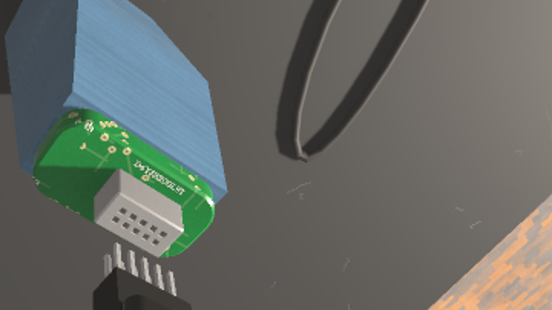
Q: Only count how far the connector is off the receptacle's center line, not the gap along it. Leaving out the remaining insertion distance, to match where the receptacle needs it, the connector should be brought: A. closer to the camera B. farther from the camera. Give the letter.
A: B
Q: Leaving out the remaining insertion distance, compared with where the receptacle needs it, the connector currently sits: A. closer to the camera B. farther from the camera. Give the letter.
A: A
